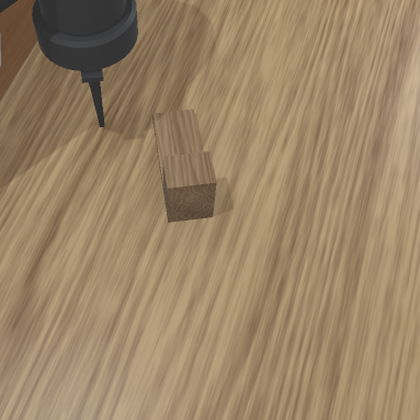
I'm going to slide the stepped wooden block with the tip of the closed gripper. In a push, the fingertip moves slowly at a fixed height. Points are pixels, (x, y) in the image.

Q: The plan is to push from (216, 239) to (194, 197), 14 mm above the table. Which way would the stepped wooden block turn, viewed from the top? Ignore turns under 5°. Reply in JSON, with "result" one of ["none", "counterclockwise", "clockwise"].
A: {"result": "none"}
